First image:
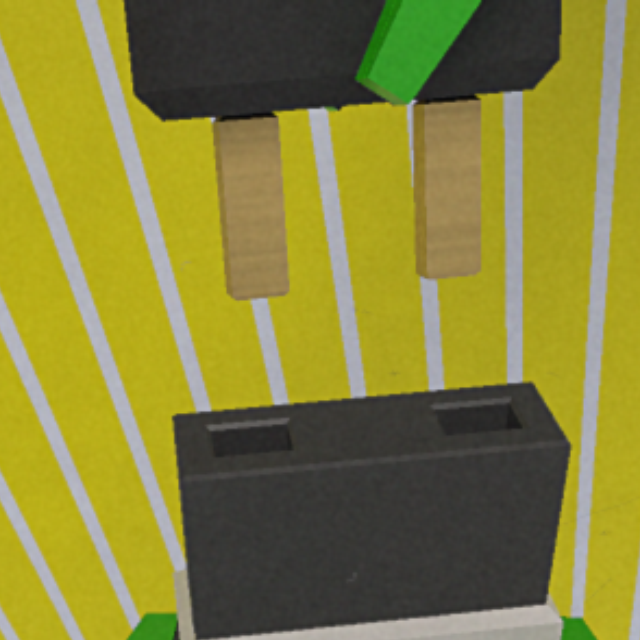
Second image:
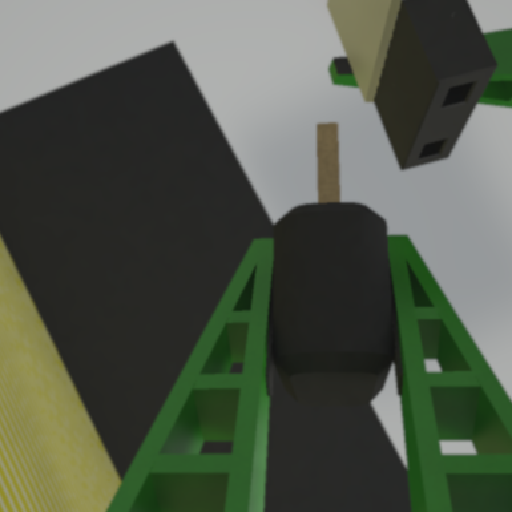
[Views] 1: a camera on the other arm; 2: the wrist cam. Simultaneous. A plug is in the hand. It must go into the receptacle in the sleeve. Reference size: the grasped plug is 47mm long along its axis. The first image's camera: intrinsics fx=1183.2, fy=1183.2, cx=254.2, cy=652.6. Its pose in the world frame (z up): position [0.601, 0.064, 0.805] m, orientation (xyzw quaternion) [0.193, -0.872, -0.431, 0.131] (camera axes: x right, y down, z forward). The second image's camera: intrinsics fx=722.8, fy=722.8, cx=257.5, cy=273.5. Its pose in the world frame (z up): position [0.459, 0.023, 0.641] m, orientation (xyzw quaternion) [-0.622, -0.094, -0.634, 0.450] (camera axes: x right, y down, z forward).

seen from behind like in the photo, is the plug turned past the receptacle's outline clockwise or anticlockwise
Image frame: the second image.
anticlockwise
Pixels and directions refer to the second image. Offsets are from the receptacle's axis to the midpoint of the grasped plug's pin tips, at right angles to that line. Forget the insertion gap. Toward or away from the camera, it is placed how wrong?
Too much toward the camera
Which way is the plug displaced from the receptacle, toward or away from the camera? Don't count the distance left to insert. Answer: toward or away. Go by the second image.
toward
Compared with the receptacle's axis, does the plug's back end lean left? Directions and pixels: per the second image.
Yes
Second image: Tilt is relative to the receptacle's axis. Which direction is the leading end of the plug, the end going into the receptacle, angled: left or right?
right
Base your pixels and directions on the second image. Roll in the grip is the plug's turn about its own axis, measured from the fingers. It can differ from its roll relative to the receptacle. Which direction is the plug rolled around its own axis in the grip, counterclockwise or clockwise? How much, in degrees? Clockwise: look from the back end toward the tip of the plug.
0°
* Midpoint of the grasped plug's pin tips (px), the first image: (354, 286)
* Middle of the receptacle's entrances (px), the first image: (365, 426)
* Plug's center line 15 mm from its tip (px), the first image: (348, 140)
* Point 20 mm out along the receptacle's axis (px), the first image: (371, 218)
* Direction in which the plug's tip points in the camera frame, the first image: [0.08, 0.91, 0.41]
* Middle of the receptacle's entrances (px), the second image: (444, 124)
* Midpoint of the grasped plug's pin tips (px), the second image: (328, 157)
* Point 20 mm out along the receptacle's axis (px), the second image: (480, 208)
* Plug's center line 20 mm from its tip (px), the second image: (330, 250)
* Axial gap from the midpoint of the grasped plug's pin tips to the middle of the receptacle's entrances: 2 mm
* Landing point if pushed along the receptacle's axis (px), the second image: (324, 148)
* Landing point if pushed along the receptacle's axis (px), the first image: (353, 303)
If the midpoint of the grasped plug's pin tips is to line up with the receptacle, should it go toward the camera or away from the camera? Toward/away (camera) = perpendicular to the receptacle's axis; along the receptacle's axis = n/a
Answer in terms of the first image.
Toward
